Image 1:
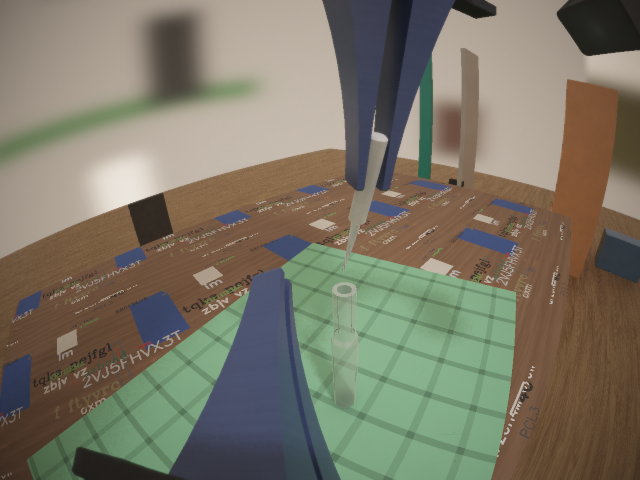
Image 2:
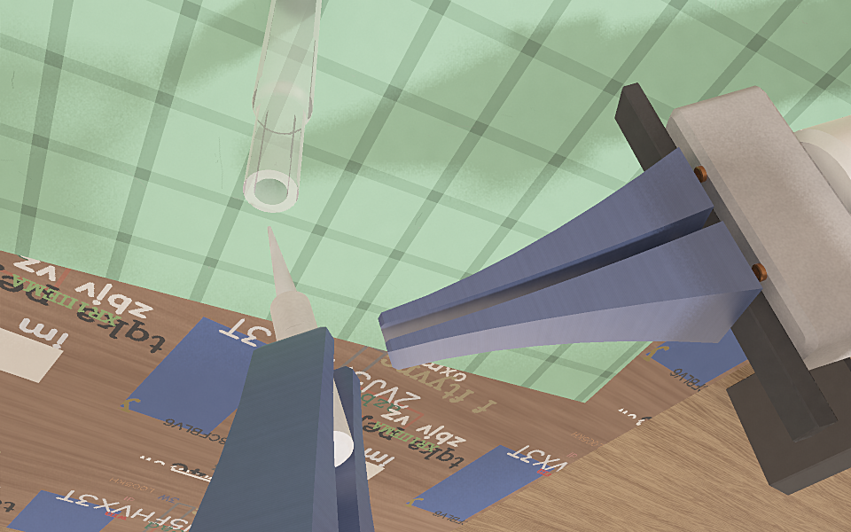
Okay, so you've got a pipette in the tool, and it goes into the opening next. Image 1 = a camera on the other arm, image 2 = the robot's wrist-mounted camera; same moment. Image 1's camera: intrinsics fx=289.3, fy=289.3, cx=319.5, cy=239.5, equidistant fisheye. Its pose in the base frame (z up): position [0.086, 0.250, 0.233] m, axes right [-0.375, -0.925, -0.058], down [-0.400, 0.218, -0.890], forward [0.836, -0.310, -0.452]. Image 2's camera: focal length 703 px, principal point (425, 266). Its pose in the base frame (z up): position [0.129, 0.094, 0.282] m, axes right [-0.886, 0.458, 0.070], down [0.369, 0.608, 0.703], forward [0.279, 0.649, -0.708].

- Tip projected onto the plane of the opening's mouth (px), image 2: (273, 193)
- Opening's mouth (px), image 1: (344, 289)
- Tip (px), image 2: (269, 227)
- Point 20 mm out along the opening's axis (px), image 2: (264, 240)
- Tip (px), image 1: (343, 270)
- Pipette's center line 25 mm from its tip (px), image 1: (352, 238)
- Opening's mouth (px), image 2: (270, 191)
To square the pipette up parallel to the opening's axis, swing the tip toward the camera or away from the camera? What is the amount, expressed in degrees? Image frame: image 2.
15.3 degrees toward
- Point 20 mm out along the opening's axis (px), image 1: (343, 261)
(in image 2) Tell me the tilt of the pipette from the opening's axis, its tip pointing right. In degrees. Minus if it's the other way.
-10.2
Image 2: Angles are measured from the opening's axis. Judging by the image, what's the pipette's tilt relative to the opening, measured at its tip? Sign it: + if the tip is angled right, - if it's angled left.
-10.2°
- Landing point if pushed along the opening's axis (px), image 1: (343, 290)
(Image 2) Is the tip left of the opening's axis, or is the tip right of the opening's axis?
Right
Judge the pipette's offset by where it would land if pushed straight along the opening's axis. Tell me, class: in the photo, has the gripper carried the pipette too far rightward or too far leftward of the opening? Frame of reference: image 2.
It has carried it too far rightward.
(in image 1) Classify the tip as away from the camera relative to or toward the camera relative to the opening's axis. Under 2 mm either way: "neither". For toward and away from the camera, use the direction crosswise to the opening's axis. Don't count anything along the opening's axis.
neither
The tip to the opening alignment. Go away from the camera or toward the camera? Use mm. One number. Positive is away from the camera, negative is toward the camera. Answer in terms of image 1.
1
